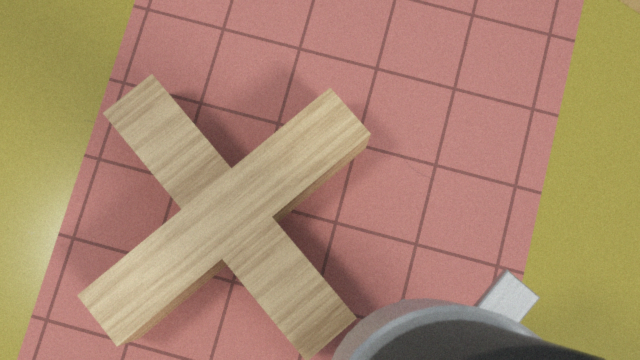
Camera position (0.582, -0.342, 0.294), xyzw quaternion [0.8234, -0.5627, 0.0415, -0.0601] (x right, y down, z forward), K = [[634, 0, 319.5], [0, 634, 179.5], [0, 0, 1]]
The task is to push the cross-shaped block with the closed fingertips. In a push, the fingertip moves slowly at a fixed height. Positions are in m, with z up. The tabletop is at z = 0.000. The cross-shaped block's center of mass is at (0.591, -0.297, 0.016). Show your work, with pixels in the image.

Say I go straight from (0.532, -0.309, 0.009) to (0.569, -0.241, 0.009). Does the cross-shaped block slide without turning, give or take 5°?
Center of mass: (232, 216)
Path: (207, 352) to (100, 218)
Looking along the push, its line passes 0.046 m left of the center of mass.
Pushing on the left turns it clockwise.
Answer: No.
